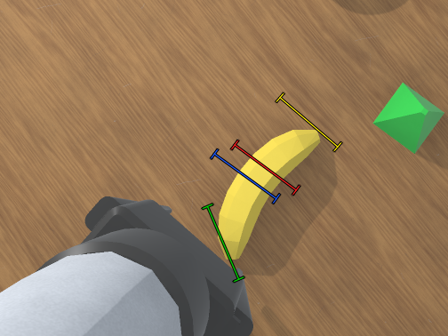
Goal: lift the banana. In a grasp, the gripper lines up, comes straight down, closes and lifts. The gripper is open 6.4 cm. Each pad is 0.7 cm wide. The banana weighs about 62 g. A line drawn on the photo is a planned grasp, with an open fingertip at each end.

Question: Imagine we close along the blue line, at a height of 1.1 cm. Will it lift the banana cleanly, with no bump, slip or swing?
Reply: Yes
